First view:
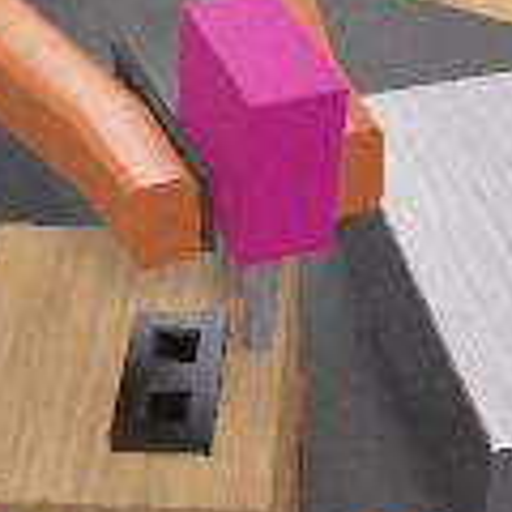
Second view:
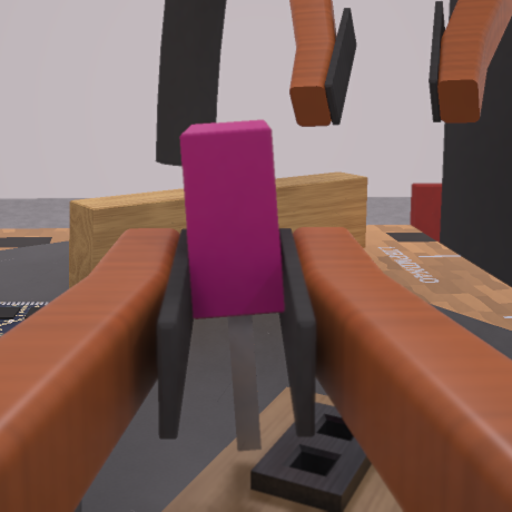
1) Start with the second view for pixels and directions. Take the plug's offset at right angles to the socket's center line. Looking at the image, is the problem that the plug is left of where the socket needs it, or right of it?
It's left of it.
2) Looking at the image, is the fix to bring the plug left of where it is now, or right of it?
The fix is to bring it right.
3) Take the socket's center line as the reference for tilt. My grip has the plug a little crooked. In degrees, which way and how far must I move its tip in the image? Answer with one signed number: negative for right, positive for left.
6°
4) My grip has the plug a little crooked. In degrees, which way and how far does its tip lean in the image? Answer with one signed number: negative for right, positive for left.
-6°
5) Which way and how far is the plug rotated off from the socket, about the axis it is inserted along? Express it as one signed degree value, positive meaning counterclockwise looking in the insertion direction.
+26°
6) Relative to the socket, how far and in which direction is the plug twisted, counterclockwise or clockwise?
It's twisted 26° counterclockwise.
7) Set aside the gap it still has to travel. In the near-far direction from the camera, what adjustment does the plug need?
Move it farther from the camera.
